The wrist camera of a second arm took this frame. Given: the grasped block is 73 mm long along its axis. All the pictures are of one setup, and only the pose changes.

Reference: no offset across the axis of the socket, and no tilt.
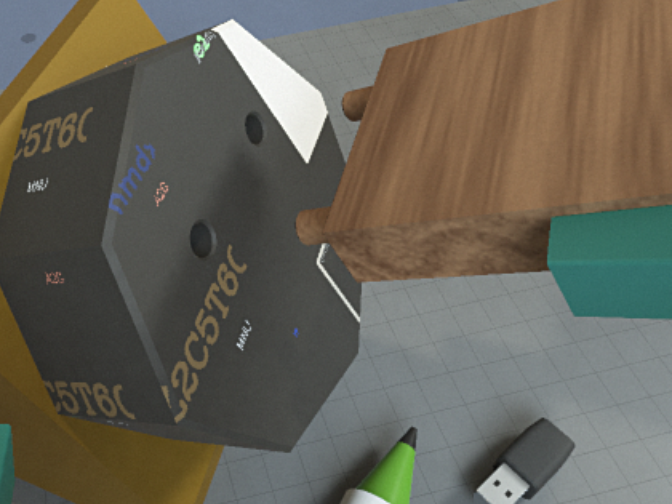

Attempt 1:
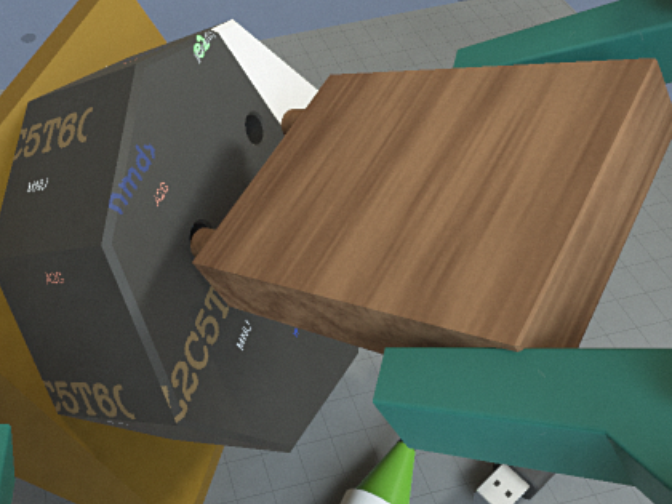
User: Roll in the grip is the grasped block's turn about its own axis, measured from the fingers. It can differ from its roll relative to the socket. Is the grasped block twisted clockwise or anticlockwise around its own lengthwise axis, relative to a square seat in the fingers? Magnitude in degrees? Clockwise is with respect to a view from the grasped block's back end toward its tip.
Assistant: 0 deg
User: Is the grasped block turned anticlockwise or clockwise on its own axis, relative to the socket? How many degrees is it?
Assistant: Anticlockwise, 1 deg
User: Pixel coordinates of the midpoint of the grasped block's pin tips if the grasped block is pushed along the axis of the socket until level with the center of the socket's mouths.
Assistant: (220, 186)
